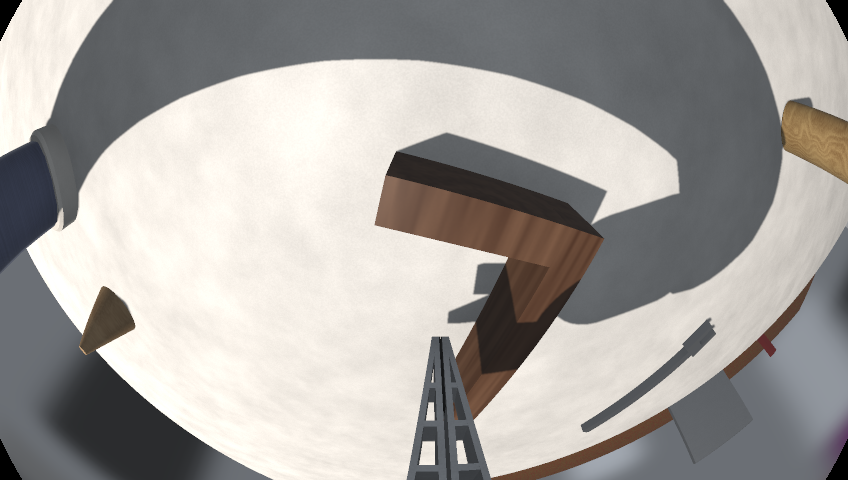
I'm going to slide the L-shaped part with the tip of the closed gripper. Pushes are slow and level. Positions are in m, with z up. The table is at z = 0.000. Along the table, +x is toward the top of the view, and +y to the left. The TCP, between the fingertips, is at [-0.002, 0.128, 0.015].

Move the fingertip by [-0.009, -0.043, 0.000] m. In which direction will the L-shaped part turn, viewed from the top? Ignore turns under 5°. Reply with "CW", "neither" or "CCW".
CCW
